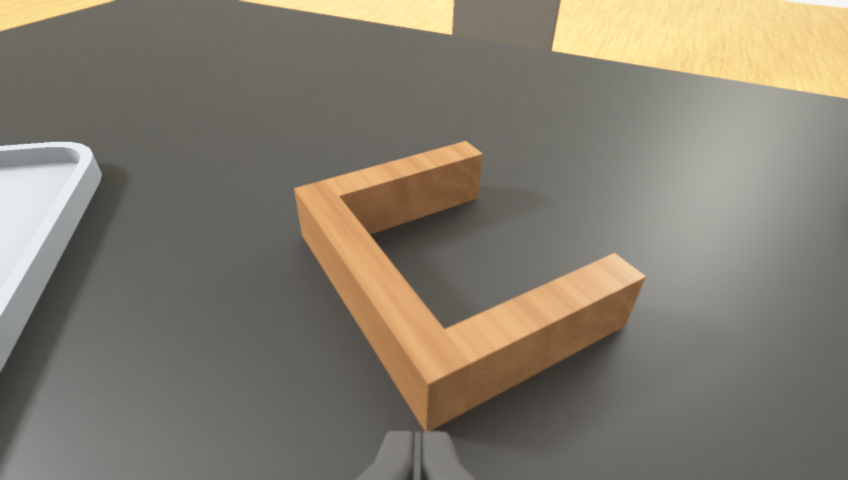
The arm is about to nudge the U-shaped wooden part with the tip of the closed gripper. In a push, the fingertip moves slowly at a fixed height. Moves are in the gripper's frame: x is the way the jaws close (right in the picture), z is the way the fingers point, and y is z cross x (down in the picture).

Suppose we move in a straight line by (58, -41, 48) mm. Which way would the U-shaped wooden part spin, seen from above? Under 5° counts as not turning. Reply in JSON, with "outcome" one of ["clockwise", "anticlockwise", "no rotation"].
{"outcome": "anticlockwise"}
